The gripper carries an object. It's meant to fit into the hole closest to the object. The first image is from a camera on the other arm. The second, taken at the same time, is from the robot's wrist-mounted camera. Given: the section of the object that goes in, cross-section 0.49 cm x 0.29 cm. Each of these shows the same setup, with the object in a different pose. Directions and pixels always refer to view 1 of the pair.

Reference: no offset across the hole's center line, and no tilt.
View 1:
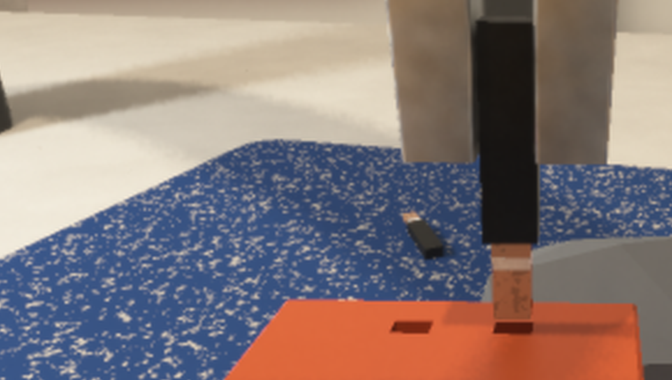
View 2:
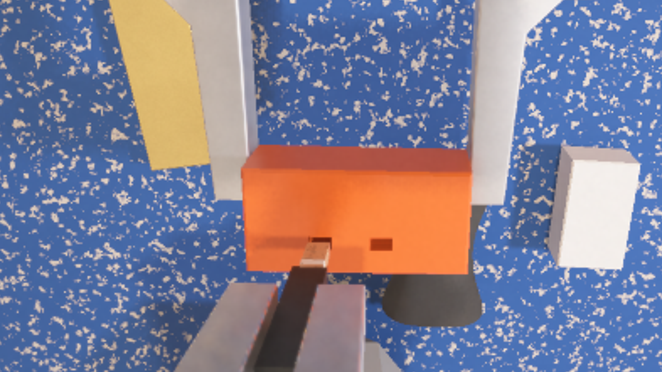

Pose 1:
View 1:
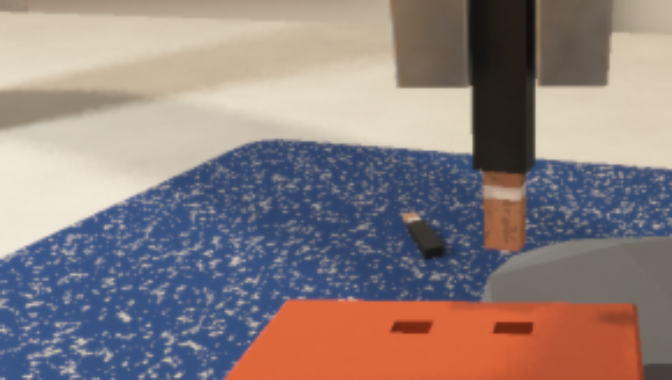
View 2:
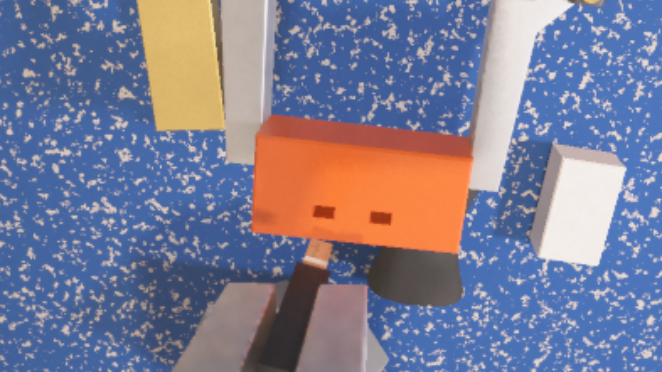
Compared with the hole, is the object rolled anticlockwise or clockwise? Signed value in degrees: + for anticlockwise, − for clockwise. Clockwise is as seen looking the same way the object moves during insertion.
-11
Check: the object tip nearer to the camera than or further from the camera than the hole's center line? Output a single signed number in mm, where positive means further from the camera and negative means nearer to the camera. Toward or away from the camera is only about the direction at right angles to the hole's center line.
2.9
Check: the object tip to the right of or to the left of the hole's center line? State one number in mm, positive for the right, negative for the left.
-0.8
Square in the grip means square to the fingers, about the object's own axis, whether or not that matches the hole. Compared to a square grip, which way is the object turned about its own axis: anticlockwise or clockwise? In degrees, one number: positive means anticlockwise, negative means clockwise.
-17
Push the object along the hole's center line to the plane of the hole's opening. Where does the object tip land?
(506, 317)

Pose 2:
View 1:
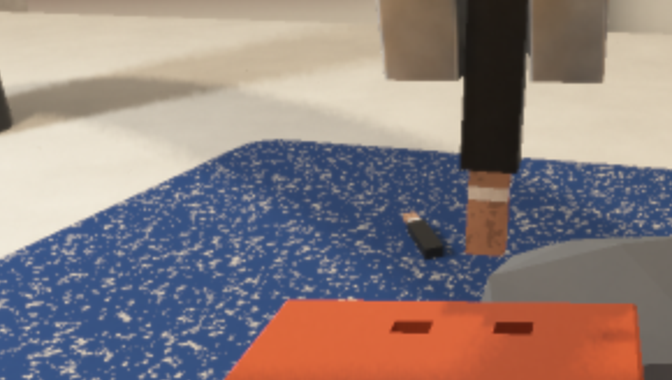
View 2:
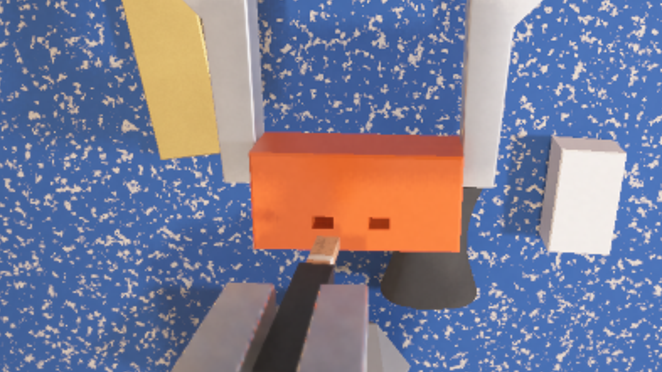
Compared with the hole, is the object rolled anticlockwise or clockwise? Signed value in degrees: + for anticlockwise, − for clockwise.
0
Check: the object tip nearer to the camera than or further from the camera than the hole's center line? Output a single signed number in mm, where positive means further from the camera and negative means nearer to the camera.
-1.1
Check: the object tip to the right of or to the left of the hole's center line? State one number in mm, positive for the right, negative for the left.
-3.3
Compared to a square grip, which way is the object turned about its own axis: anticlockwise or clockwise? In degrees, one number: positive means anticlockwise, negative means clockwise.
0
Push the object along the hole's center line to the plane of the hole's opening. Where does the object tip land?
(488, 333)

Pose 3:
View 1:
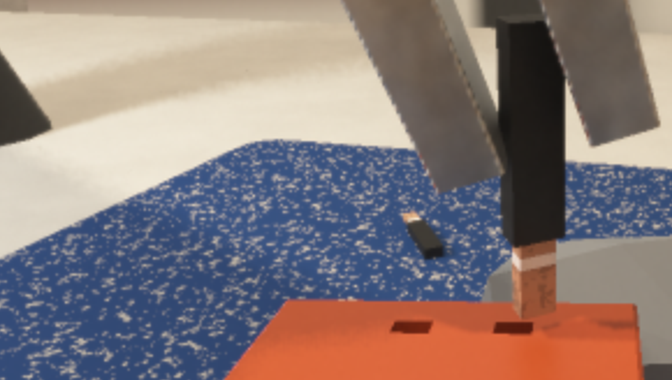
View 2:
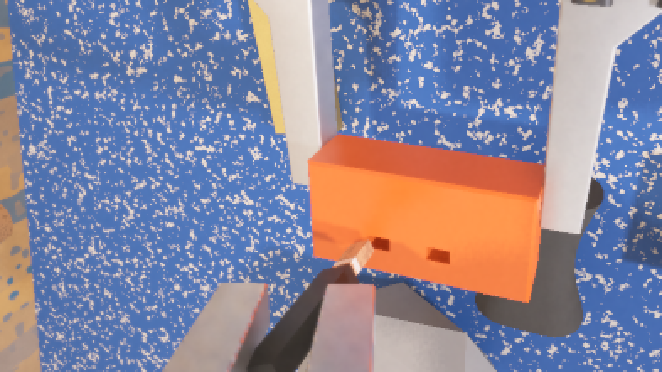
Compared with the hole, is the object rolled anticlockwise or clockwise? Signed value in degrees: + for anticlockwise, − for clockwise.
27
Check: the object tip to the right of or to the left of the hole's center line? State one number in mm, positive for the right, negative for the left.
2.9
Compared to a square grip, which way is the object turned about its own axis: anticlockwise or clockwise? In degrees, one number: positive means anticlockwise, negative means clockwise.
27
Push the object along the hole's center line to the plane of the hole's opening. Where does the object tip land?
(534, 328)

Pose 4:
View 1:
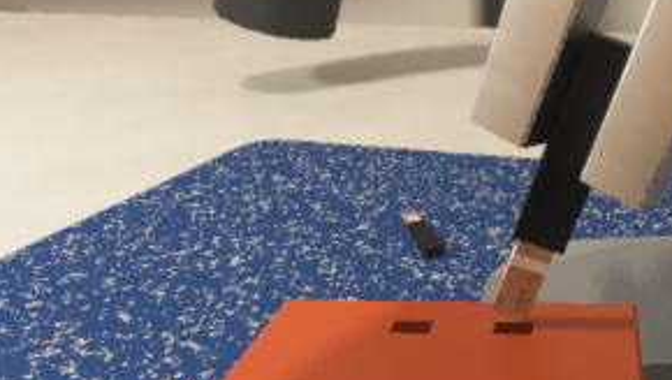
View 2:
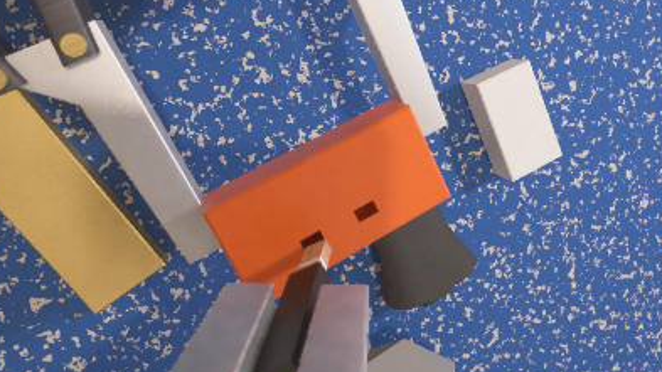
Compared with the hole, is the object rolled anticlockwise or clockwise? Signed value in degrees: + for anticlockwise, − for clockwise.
2
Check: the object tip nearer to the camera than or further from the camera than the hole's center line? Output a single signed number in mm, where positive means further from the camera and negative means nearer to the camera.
1.5
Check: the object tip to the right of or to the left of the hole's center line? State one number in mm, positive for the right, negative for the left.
-0.4
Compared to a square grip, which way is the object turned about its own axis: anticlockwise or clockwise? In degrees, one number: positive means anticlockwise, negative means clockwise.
27
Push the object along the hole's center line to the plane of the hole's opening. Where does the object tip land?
(510, 322)

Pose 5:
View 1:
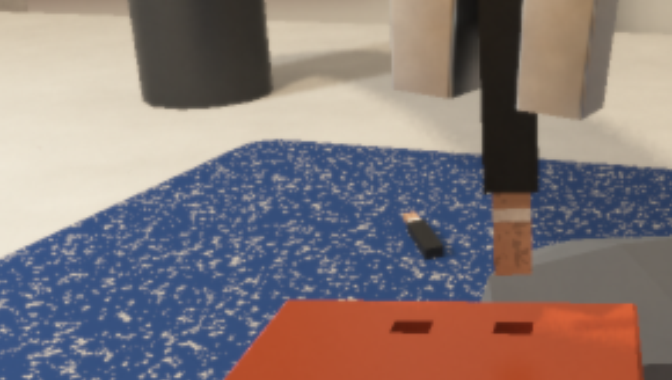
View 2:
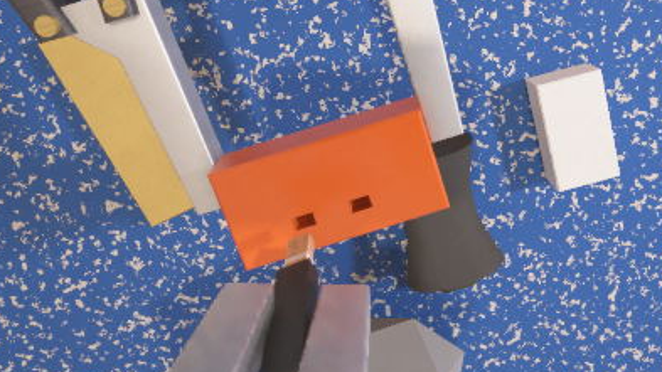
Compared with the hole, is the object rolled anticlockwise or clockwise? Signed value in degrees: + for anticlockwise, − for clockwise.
4
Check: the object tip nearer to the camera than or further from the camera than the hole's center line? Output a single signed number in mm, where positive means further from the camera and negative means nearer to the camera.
1.2
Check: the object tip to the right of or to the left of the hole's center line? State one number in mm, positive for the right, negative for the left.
0.2
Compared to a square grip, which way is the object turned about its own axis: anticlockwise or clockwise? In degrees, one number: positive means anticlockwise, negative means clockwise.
22
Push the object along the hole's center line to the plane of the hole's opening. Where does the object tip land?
(514, 323)
